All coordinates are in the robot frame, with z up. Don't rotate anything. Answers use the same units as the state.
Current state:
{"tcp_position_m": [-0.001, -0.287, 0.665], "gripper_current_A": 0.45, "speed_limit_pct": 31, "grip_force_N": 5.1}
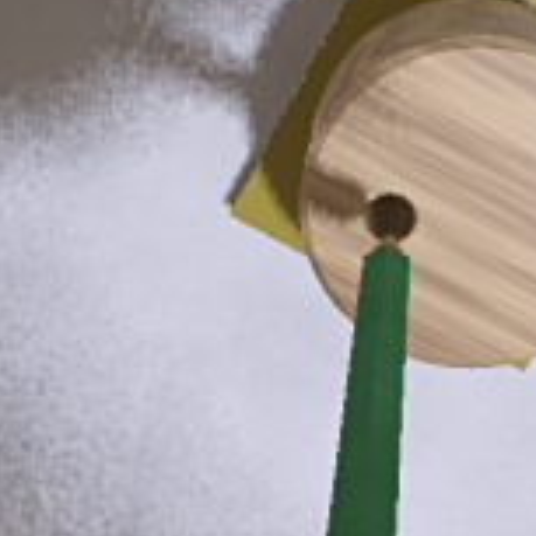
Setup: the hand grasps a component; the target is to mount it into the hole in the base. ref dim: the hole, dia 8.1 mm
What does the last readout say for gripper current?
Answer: 0.45 A
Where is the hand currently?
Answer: [-0.001, -0.287, 0.665]
